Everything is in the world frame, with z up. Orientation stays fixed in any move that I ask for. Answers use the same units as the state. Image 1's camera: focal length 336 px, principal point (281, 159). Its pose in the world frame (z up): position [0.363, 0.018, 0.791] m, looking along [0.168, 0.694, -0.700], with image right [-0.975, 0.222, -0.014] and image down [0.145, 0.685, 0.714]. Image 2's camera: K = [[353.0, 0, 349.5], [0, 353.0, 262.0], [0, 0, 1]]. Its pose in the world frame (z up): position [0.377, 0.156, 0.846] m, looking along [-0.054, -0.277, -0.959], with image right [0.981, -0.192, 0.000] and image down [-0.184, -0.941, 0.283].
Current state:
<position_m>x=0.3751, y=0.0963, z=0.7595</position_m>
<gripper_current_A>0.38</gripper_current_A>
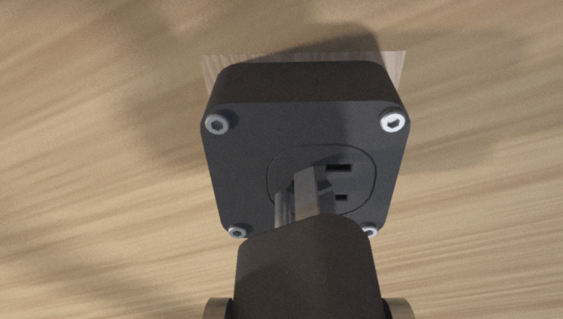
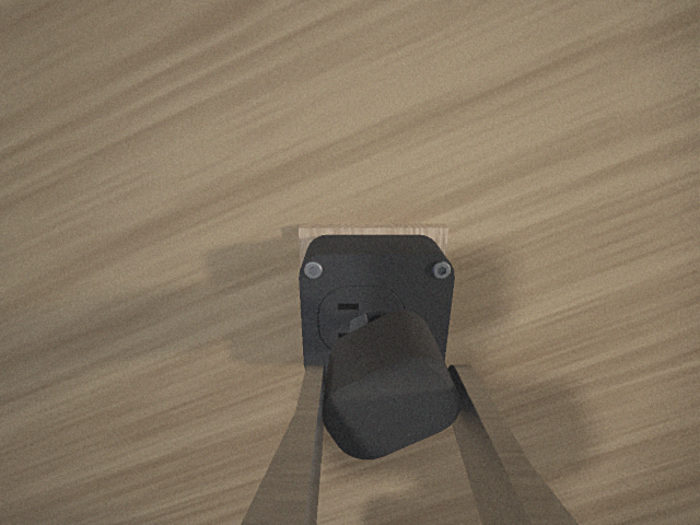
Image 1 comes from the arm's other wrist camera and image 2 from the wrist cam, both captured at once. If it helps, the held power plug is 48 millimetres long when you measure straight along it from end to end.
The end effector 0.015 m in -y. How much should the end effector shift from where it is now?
x=0.0000, y=-0.0150, z=0.0000
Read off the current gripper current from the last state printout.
0.38 A
